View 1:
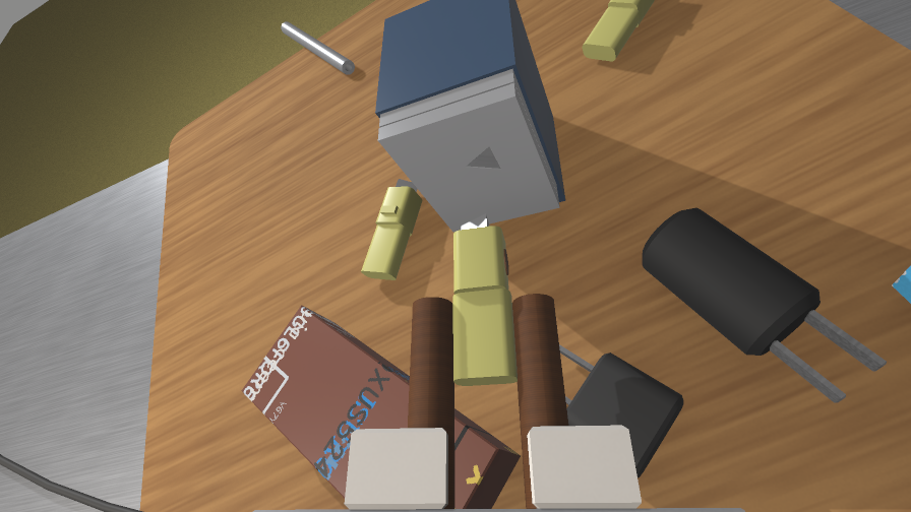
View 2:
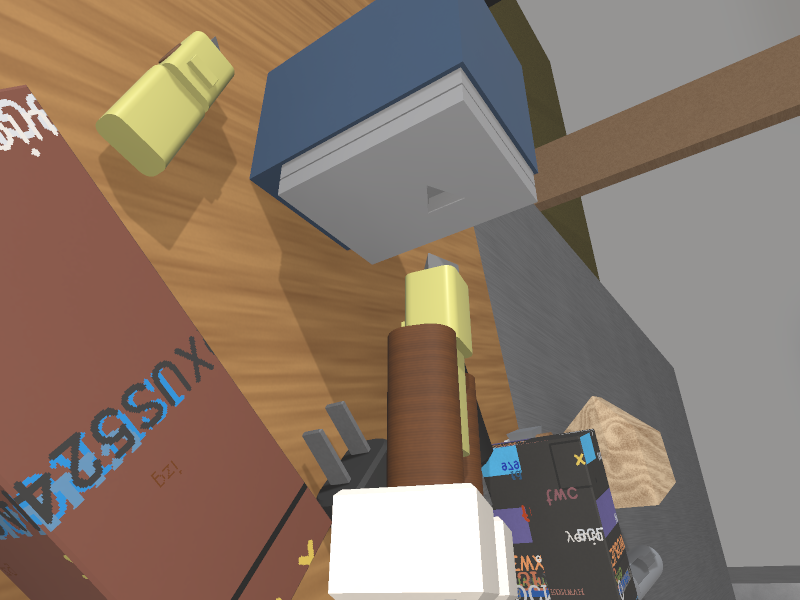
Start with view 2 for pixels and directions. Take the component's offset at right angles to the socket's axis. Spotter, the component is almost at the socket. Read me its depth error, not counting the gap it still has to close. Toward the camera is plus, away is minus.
+3 mm
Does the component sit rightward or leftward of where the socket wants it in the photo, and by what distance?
Leftward, 2 mm
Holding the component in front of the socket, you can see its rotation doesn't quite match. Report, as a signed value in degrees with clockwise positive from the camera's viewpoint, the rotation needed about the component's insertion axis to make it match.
-10 degrees
